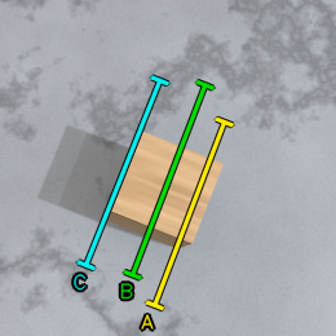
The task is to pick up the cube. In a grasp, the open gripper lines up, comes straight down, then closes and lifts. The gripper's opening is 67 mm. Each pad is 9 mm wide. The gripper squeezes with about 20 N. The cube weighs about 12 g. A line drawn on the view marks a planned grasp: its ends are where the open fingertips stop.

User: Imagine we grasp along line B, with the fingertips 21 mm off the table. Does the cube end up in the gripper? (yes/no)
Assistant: yes
